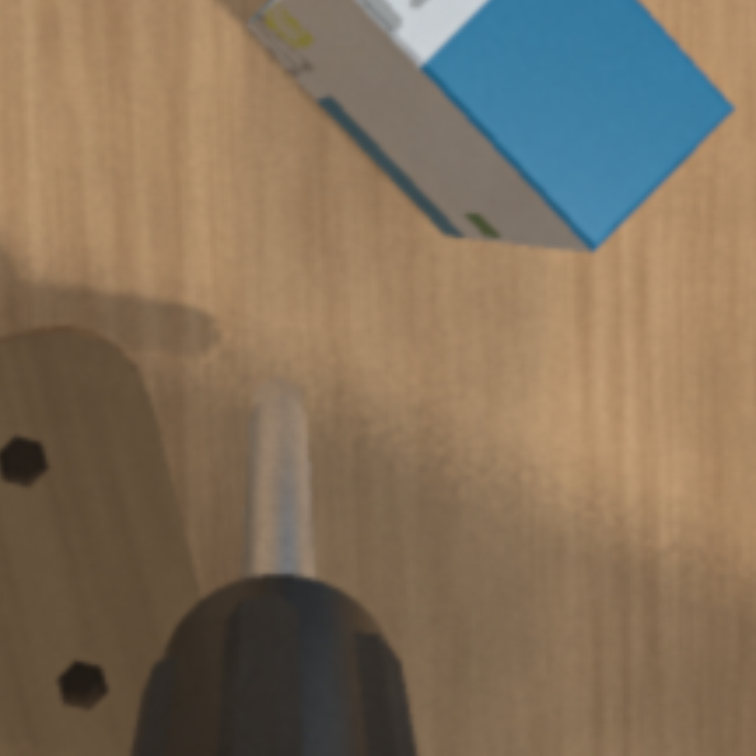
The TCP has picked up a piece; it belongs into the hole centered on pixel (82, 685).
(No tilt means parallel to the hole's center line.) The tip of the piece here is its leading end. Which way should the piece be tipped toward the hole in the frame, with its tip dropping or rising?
dropping

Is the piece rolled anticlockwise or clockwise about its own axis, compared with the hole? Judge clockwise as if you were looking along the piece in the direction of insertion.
Clockwise

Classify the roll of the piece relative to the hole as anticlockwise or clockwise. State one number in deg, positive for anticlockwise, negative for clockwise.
-13

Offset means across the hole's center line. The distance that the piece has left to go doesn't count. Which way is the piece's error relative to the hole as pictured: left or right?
Right

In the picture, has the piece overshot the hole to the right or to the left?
It has overshot to the right.

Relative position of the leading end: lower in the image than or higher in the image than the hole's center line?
Higher

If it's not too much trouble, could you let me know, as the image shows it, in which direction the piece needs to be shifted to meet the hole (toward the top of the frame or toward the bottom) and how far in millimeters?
Toward the bottom of the frame, 39.5 mm

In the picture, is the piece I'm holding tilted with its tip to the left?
No

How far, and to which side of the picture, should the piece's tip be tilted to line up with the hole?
8° to the left
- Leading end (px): (277, 400)
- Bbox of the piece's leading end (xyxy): [254, 375, 301, 425]
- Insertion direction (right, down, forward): [-0.13, -0.14, 0.98]
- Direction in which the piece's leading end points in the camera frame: [0.00, -0.27, 0.96]
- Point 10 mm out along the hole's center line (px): (84, 707)
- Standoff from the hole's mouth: 18.5 mm
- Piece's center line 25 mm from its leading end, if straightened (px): (309, 428)
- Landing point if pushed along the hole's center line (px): (258, 384)
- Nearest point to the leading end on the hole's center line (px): (86, 727)
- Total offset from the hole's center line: 46.0 mm
